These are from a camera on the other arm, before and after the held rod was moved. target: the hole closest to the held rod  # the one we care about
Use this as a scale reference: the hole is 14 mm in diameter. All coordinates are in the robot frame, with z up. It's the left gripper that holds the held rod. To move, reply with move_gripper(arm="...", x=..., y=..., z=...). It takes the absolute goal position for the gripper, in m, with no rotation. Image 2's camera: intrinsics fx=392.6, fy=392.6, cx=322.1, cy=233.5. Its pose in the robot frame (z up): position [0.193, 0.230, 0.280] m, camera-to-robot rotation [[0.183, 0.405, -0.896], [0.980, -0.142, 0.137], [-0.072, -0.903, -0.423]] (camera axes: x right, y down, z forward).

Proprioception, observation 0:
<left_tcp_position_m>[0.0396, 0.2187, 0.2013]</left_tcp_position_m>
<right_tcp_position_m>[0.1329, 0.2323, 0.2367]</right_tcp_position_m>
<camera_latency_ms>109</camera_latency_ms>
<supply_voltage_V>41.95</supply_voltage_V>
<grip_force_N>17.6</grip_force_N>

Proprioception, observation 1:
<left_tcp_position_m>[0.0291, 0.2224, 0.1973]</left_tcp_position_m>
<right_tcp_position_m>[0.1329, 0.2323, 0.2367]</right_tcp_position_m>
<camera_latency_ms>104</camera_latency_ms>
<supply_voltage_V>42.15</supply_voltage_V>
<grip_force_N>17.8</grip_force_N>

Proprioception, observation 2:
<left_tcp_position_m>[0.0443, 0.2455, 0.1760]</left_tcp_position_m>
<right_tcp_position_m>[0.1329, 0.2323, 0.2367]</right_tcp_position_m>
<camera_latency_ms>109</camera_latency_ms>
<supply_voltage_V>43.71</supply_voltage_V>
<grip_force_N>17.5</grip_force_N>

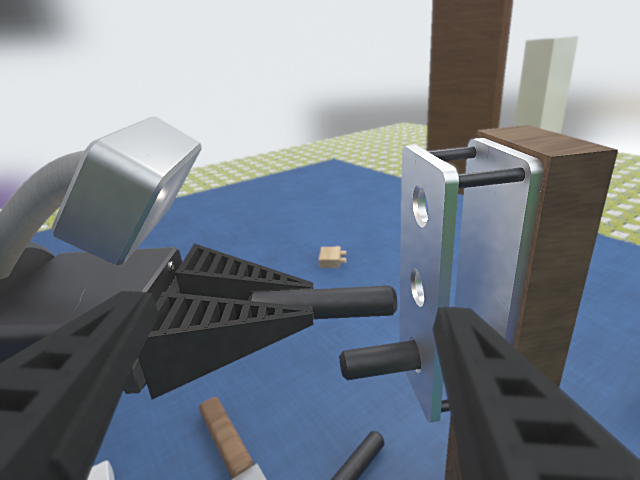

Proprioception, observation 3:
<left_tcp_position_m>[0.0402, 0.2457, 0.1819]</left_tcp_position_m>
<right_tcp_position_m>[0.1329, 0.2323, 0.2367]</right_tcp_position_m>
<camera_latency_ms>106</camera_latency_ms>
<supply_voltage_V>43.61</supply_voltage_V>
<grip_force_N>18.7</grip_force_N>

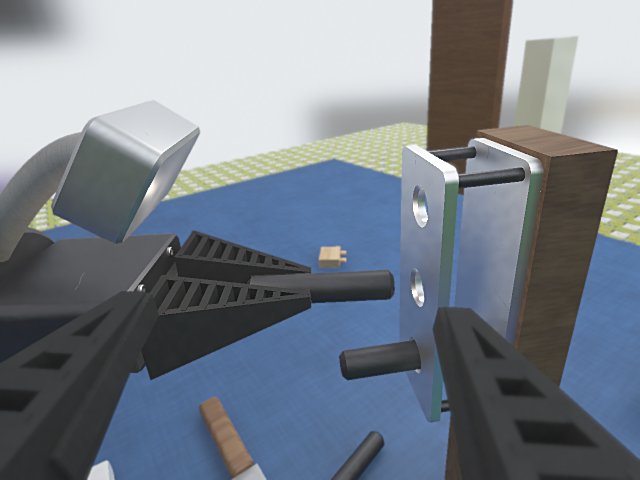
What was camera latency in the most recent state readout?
106 ms
